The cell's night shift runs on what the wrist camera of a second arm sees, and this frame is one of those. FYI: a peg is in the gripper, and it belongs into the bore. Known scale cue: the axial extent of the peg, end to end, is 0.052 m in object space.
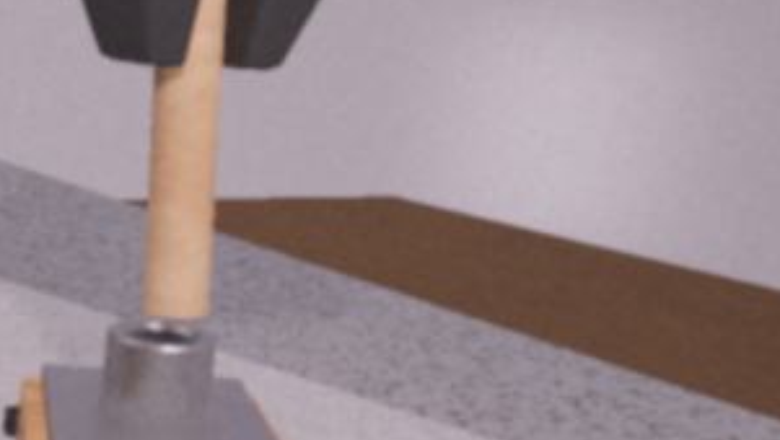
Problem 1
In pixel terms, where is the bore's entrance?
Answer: (161, 333)
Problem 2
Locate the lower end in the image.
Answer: (175, 310)
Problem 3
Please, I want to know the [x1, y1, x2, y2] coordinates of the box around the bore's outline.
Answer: [126, 323, 196, 342]
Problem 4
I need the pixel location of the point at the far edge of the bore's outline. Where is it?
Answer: (162, 324)
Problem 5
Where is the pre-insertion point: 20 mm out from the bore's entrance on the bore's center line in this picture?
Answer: (175, 202)
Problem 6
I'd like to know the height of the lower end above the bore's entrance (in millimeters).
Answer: 4.2
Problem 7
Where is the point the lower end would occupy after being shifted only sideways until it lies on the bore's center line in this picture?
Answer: (164, 305)
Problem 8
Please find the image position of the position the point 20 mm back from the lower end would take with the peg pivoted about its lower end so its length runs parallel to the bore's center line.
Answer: (188, 177)
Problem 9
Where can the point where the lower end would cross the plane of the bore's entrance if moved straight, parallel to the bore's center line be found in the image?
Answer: (172, 338)
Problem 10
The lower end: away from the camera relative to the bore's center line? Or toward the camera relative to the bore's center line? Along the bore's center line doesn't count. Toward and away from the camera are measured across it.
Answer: Toward
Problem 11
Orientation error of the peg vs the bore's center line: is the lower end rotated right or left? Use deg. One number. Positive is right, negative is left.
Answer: +3
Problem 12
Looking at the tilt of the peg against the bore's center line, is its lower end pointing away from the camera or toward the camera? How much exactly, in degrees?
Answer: 2 degrees toward
